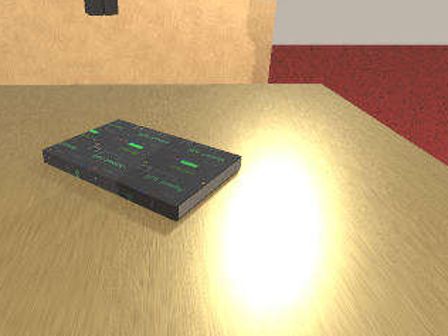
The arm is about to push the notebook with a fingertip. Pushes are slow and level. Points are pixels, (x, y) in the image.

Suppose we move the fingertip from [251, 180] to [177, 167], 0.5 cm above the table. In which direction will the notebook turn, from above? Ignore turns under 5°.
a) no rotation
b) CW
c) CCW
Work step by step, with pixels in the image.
In the image, it goes mostly left.
The center of mass is at [141, 159].
The push's line passes through the center of mass.
Pushing left, through the center of mass, slides it with almost no turn.
Answer: a
